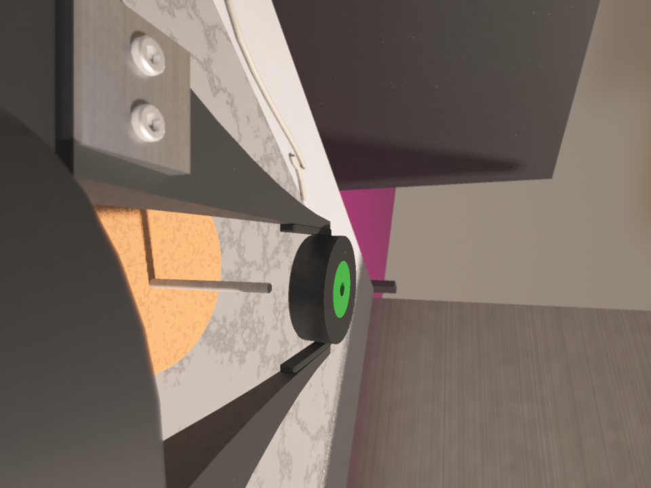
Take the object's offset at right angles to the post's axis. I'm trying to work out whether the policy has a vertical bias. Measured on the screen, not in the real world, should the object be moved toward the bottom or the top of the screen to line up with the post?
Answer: Bottom
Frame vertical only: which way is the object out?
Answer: Toward the top
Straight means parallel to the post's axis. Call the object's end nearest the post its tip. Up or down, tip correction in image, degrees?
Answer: Down 2.2°
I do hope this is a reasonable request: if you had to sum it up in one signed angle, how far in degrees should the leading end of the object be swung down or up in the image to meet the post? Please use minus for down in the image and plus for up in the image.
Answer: -2.2°
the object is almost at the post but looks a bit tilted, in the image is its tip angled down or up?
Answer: its tip is angled up.
